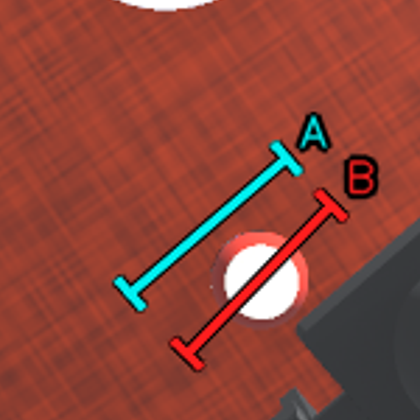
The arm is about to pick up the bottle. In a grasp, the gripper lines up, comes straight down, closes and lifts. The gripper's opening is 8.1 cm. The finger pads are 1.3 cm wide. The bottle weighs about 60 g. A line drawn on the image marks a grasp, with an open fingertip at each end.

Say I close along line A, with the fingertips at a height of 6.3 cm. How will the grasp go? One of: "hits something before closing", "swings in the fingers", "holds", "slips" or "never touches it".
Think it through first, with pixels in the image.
Open fingertips: (130, 293) and (286, 158)
Way in: clear.
Between the pads: nothing. They close 0.6 cm to the side of it.
Answer: never touches it
